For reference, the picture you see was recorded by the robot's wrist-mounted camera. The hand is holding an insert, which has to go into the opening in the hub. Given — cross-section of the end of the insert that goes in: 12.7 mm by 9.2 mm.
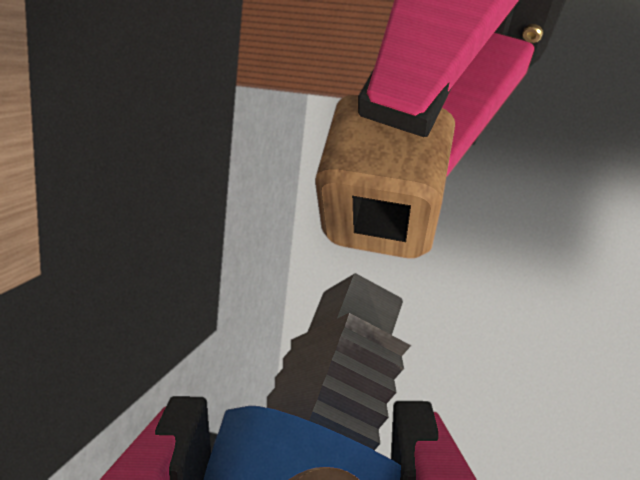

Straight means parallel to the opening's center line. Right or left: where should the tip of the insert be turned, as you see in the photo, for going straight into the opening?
left
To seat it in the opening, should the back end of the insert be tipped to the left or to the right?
right
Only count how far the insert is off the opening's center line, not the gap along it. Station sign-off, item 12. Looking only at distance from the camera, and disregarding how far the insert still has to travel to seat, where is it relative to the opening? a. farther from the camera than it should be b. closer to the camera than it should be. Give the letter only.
b
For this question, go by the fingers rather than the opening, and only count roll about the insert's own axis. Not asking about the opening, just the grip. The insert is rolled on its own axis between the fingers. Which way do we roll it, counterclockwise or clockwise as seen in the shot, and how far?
Counterclockwise, 25°
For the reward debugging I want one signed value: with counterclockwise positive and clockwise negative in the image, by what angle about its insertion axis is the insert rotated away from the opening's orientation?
-27°
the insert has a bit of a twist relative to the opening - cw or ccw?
cw
